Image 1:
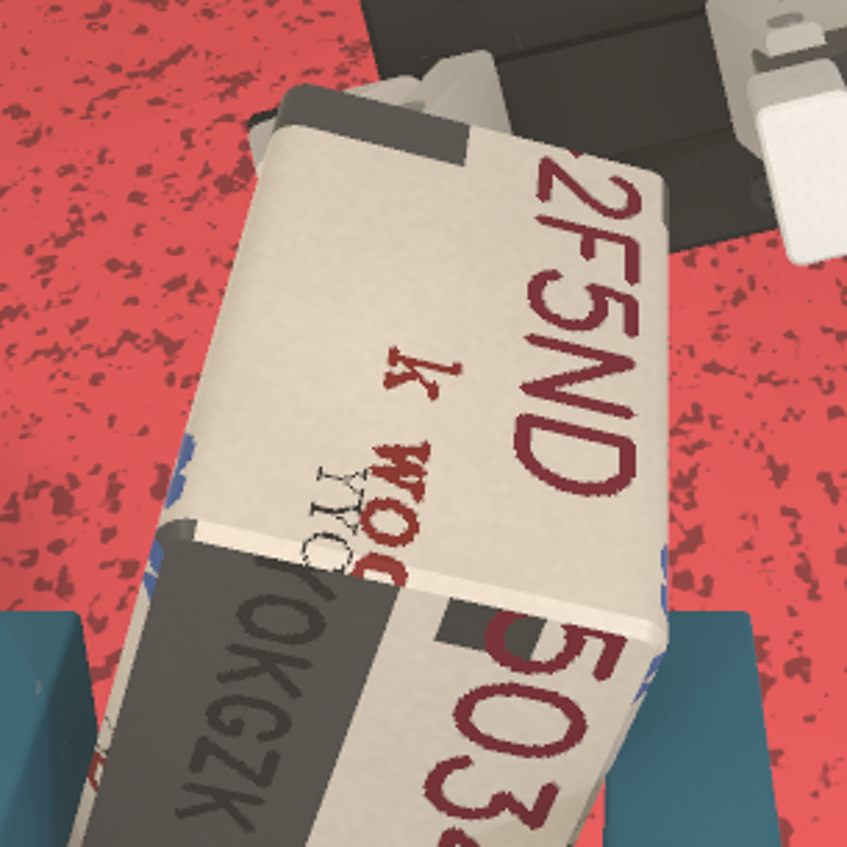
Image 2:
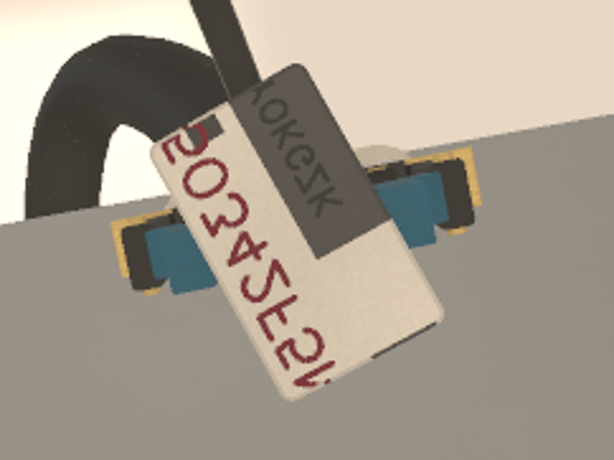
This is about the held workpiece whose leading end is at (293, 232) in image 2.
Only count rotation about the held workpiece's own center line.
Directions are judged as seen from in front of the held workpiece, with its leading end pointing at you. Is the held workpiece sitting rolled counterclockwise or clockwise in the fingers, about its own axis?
counterclockwise
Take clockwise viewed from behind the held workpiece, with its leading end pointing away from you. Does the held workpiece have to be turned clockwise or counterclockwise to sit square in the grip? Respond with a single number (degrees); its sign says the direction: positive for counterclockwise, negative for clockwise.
18
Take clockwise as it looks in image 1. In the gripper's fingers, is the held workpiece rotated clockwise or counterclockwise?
clockwise
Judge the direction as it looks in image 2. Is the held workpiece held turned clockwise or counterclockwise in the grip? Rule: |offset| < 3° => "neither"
counterclockwise
